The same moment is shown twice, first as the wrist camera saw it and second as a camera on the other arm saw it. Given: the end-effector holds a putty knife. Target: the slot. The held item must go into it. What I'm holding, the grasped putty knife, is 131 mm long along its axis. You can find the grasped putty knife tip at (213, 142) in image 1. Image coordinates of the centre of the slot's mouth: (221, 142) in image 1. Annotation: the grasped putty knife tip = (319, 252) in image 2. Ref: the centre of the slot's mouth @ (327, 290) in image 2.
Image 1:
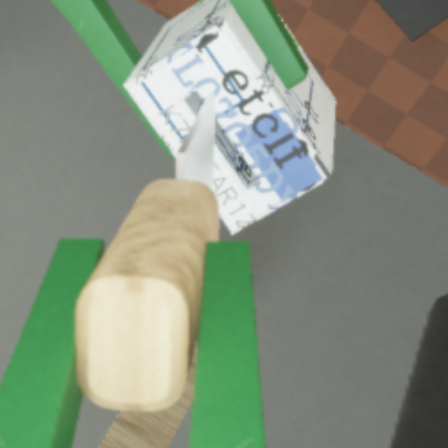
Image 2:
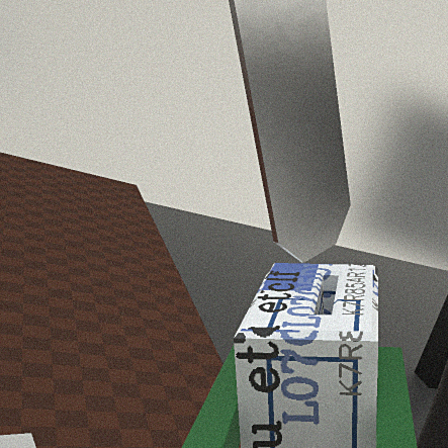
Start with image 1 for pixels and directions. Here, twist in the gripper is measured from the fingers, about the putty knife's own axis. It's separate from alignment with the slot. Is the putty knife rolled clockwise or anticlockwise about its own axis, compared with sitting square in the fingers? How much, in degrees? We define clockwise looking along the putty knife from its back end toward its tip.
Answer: 1 deg clockwise
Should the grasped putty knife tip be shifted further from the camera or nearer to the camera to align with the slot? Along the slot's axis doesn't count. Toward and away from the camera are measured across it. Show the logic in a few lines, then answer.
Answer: Image 1: tip at (213, 142), slot at (221, 142)
Image 2: tip at (319, 252), slot at (327, 290)
Let g be the gap along the axis, d the offset away from image 1's camera, and s the offset to the right in image 1
s ≈ -2.1 mm
In image 1 it looks 0.8 mm out along the axis: 0.36 g + 0.93 d + 0.01 s = 0.8
In image 2 it looks 9.3 mm out along the axis: 0.93 g + 0.19 d + 0.3 s = 9.3
Solving: g = 11.4 mm, d = -3.5 mm
=> Further
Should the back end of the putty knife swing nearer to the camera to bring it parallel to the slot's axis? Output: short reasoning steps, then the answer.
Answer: Tip at (213, 142)
50 mm back along its center line: (192, 193)
If it were straight, that would be at (182, 228)
The difference has a component of 35.4 px nearer to the camera
At about 4.51 px/mm, that's 35.4 / 4.51 = 7.8 mm
Its back end leans asin(7.8 / 50) = 9° that way, so its tip points further from the camera
=> No
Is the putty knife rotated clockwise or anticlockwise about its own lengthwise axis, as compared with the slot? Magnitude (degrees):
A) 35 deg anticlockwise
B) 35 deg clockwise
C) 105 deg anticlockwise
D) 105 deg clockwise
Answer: B
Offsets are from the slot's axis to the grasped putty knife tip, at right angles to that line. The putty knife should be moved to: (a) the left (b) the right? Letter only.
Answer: b
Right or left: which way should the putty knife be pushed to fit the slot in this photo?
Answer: It should be pushed to the right.
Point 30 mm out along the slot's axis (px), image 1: (206, 187)
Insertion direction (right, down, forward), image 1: [0.12, -0.33, 0.94]
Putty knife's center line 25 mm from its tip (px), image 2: (303, 151)
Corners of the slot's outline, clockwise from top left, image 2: (323, 271), (338, 272), (331, 313), (313, 313)
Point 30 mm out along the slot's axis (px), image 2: (326, 173)
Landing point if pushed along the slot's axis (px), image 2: (319, 296)
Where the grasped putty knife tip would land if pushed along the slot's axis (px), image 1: (218, 127)
